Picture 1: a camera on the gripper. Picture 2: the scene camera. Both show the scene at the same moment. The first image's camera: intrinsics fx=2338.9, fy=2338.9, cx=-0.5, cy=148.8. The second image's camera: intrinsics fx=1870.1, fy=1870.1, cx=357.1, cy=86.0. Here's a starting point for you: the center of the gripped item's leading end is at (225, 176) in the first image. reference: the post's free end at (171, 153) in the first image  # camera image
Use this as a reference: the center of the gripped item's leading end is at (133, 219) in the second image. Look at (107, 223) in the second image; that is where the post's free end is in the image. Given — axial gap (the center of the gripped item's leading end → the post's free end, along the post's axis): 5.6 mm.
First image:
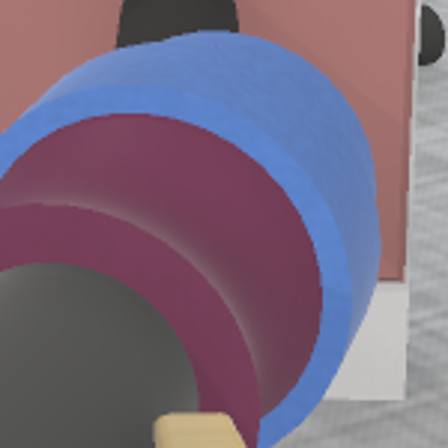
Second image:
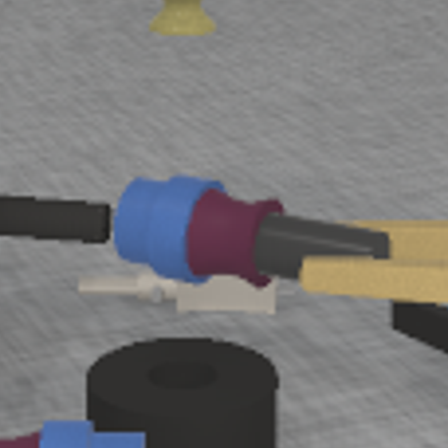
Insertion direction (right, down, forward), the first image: [0.09, -0.33, 0.94]
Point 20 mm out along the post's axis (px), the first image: (166, 256)
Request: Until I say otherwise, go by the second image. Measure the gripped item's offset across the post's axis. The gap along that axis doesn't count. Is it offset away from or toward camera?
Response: Away
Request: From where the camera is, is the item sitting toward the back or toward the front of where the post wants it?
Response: back
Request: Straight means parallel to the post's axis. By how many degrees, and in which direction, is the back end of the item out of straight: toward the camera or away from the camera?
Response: 13°, toward the camera
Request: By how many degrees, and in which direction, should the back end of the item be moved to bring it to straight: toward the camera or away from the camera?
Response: 13°, away from the camera
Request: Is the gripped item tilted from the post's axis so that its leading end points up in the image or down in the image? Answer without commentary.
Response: Up
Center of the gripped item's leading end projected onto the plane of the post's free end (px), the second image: (111, 217)
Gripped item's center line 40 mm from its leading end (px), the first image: (44, 419)
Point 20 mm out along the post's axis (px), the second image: (187, 230)
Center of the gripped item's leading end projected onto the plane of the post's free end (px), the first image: (224, 150)
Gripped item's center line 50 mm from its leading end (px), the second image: (320, 252)
